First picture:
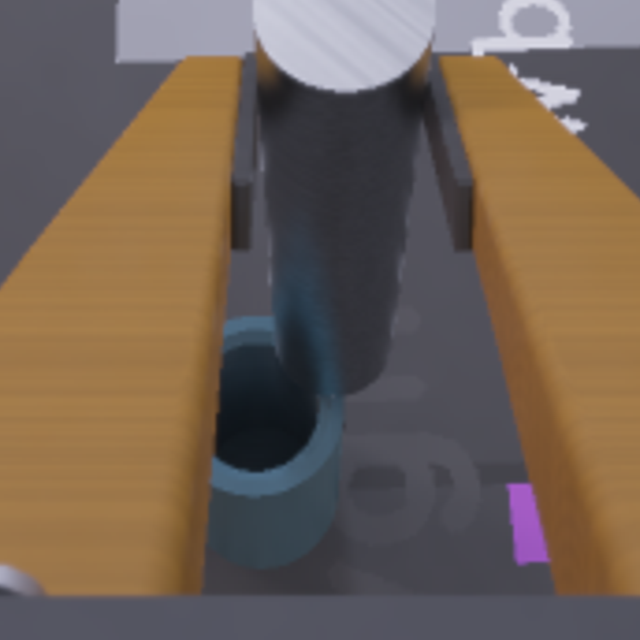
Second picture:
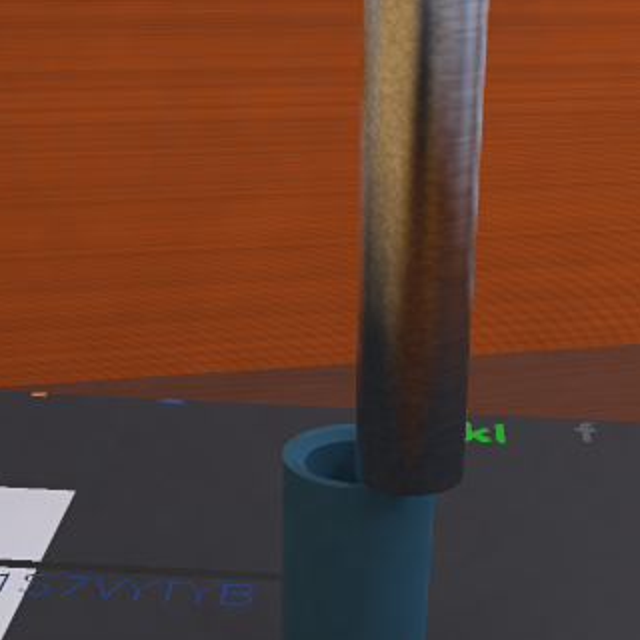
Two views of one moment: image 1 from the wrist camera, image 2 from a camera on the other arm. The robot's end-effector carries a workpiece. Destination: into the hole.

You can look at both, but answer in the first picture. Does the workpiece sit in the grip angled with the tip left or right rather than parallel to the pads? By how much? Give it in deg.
1 degree right
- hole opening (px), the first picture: [255, 403]
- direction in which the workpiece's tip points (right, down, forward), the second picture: [-0.02, 0.87, 0.48]
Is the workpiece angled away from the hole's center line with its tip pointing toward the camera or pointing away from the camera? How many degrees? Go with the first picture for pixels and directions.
1 degree away
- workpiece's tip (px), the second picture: [408, 472]
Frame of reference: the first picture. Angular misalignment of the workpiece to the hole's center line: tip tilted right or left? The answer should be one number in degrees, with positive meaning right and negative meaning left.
0
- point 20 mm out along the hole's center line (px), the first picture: [252, 360]
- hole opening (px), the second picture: [359, 454]
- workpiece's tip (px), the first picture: [333, 337]
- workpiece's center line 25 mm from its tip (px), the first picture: [335, 280]
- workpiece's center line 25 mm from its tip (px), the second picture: [413, 325]
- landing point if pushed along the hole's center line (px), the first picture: [333, 343]
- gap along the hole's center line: 2.9 mm
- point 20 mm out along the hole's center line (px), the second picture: [363, 344]
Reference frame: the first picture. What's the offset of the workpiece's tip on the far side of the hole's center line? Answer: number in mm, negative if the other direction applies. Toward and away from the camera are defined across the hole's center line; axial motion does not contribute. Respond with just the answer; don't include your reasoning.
8.8
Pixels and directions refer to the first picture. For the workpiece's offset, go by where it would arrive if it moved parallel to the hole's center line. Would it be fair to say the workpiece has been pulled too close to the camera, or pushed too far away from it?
pushed
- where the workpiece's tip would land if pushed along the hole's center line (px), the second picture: [408, 487]
